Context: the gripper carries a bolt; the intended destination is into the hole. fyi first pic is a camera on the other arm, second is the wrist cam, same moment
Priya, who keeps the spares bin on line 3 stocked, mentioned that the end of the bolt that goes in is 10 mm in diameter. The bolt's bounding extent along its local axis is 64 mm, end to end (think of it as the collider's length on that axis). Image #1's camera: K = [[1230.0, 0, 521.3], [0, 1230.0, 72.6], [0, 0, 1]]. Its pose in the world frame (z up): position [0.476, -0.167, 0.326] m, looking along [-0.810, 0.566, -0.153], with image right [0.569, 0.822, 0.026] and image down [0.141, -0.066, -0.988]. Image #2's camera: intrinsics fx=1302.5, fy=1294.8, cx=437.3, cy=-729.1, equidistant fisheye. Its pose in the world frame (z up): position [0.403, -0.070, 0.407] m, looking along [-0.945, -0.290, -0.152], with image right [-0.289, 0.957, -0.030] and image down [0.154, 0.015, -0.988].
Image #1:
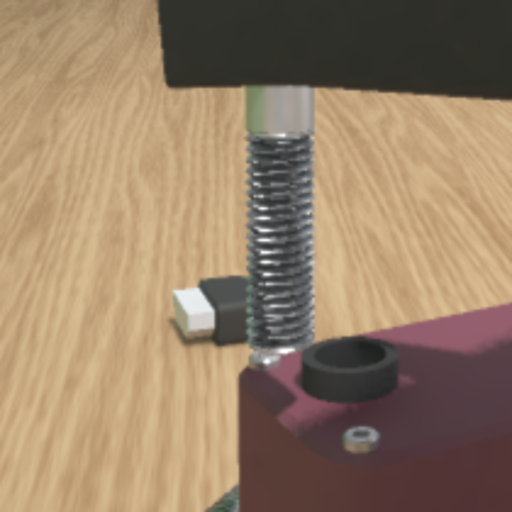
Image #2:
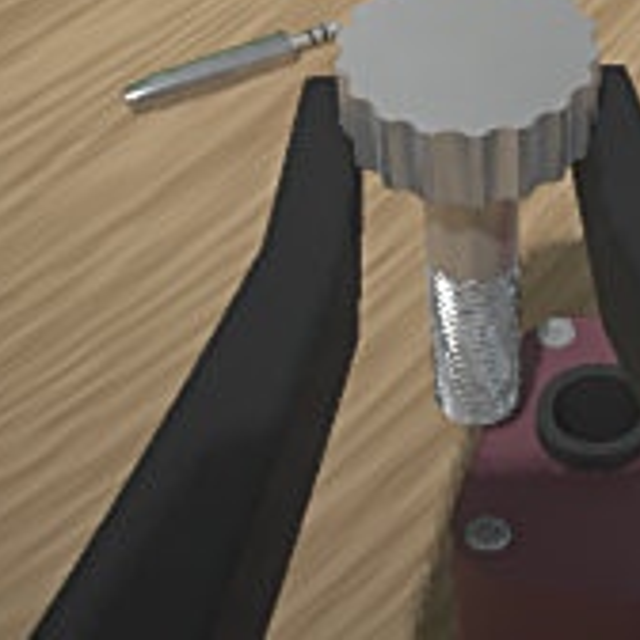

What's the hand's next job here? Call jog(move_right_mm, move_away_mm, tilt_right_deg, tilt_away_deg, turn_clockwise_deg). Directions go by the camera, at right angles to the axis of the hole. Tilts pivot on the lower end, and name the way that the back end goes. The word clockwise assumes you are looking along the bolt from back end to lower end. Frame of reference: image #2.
jog(14.5, 1.9, 0, 0, 0)
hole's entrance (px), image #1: (350, 354)
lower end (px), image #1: (281, 343)
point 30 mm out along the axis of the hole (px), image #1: (351, 166)
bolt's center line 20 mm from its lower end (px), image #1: (280, 210)
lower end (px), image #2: (476, 395)
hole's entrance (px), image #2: (597, 408)
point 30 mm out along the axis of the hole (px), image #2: (609, 279)
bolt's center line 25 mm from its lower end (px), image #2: (474, 285)
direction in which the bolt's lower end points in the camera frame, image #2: [0.03, 0.99, 0.15]
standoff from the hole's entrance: 6.2 mm
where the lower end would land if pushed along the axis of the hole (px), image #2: (477, 419)
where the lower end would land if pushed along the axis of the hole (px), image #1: (281, 383)
